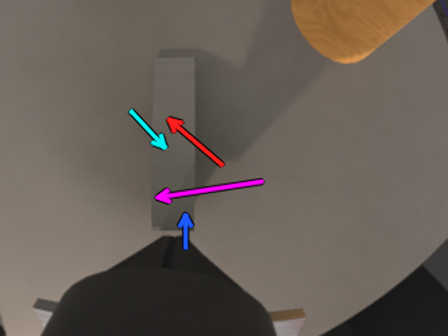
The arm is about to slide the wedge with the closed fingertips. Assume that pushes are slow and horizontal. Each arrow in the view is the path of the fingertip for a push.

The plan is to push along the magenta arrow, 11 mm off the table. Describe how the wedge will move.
It slides, and turns clockwise by about 40° (seen from above).

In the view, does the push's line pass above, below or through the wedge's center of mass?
Below it

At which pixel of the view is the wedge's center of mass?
(174, 158)

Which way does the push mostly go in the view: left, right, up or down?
left

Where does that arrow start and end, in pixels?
From (261, 181) to (157, 197)
